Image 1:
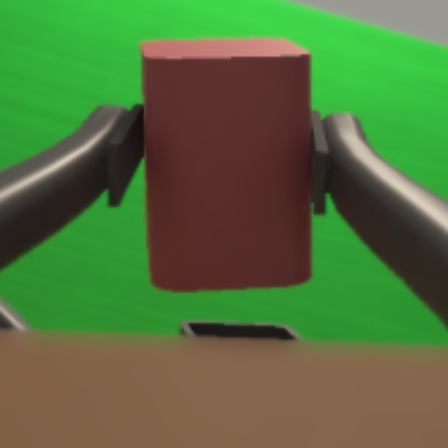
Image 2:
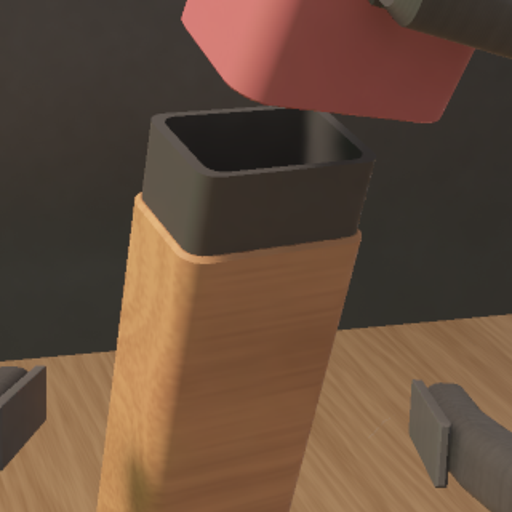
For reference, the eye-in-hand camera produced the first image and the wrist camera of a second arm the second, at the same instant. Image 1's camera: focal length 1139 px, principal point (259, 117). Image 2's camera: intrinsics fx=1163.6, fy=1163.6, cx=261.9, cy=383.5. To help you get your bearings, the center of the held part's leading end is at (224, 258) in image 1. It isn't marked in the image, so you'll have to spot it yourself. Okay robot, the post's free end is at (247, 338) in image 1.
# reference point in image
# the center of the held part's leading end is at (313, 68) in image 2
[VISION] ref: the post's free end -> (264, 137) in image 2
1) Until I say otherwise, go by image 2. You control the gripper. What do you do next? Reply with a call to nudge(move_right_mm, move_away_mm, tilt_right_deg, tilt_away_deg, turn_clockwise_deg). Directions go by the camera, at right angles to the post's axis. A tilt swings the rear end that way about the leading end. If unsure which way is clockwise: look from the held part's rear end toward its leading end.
nudge(-4.4, 2.5, -10, 0, -3)
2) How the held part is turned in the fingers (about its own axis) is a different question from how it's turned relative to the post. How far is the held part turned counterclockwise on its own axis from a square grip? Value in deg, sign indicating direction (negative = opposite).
7
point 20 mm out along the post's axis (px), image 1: (256, 202)
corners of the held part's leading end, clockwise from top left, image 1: (145, 235), (283, 229), (318, 286), (151, 294)
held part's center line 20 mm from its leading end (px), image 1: (221, 121)
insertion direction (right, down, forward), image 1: [-0.07, 1.00, -0.02]
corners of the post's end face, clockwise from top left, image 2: (144, 114), (317, 102), (383, 160), (202, 178)
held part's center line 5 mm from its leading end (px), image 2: (328, 32)
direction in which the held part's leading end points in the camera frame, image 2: [-0.34, 0.73, 0.59]
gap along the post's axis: 11.7 mm
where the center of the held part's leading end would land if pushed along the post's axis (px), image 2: (295, 152)
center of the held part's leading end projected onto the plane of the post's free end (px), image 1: (218, 339)
